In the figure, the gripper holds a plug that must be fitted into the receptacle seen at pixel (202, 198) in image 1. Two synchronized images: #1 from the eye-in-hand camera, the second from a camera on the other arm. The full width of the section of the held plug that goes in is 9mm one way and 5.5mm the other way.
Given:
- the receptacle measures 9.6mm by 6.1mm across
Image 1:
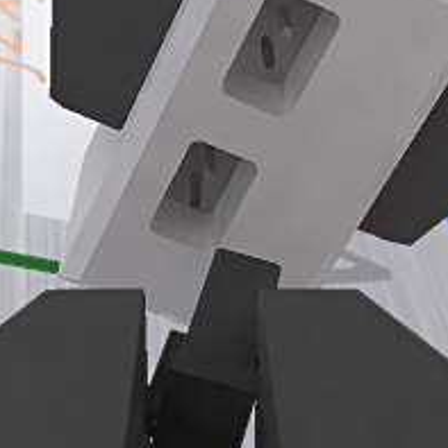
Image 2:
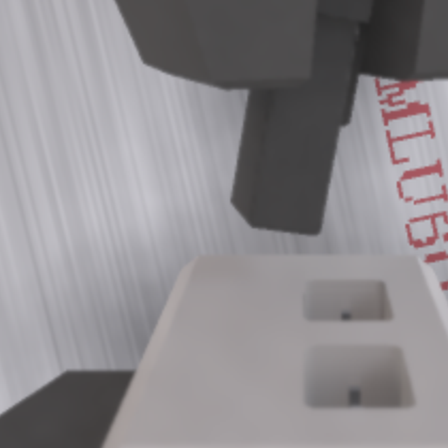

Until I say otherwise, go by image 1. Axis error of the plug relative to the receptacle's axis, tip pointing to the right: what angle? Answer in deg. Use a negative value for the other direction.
11
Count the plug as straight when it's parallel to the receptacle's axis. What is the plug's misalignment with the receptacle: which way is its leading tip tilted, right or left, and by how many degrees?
Right, 11 degrees
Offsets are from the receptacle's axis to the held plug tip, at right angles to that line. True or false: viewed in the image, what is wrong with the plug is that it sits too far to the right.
True
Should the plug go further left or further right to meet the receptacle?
left
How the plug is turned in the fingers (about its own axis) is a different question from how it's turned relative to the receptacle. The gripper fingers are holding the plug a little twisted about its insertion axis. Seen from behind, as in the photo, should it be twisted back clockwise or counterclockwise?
Counterclockwise
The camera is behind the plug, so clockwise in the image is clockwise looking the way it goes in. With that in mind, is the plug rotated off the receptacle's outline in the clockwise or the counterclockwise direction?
It's rotated off in the counterclockwise direction.
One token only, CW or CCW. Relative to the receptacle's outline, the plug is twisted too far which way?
CCW
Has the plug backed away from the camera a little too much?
Yes
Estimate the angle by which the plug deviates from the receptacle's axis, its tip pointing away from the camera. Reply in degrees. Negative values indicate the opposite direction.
1
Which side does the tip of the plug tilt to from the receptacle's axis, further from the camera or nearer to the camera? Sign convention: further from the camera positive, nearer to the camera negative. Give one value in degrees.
1
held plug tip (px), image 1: (237, 298)
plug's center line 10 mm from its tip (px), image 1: (216, 372)
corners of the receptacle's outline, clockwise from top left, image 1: (193, 137), (261, 165), (211, 256), (145, 230)
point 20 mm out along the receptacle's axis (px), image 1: (203, 345)
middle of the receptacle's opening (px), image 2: (346, 299)
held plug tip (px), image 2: (272, 220)
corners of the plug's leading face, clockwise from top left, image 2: (228, 204), (294, 213), (321, 238), (247, 228)
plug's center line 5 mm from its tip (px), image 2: (284, 155)
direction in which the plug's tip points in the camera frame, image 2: [-0.18, 0.96, 0.20]
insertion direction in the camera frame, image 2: [0.00, 0.96, 0.27]
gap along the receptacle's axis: 4.7 mm
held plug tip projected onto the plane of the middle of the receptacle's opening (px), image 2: (273, 279)
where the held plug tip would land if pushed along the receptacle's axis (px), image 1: (236, 267)
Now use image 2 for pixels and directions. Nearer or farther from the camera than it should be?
farther
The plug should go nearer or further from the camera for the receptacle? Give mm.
Nearer, 5.0 mm.
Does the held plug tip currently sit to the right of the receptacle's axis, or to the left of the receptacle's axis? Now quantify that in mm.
5.5 mm left
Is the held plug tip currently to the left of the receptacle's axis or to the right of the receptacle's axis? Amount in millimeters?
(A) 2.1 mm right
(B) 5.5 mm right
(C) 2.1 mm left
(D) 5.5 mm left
D
